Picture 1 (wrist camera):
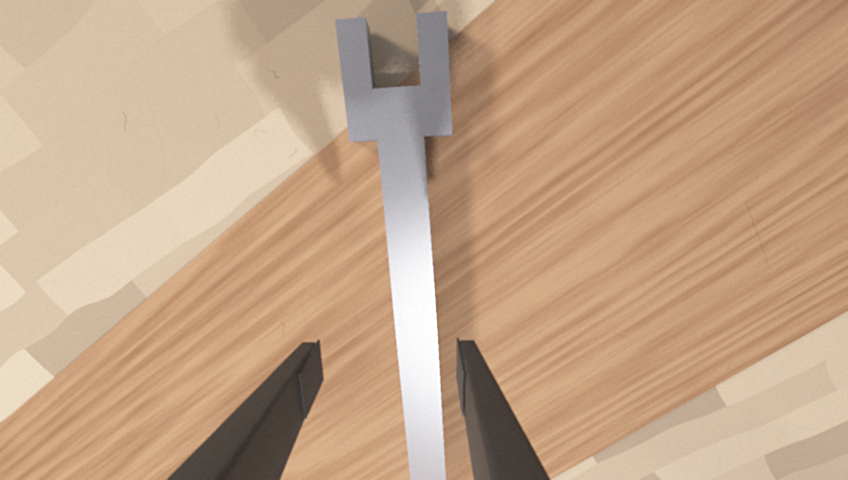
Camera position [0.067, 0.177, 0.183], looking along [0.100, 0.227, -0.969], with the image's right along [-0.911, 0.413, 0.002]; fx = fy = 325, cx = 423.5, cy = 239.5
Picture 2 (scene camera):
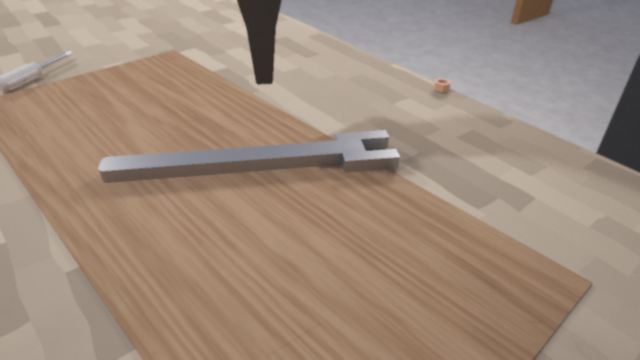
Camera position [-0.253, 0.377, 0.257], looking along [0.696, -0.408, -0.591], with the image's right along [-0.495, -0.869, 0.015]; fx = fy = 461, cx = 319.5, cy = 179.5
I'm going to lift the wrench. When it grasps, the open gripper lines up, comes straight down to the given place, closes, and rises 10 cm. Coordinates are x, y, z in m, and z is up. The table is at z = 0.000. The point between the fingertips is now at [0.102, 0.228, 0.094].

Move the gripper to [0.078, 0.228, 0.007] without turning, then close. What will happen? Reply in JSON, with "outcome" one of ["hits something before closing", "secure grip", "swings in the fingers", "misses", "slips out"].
{"outcome": "hits something before closing"}
